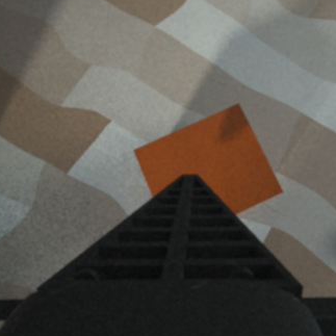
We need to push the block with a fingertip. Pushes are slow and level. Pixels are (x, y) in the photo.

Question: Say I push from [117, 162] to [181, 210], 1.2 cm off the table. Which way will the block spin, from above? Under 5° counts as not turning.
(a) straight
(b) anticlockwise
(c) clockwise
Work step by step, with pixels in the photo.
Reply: In the photo, it goes mostly right.
The center of mass is at [207, 174].
The push's line passes below the center of mass.
Pushing right, below the center of mass, turns it counterclockwise.
Answer: b
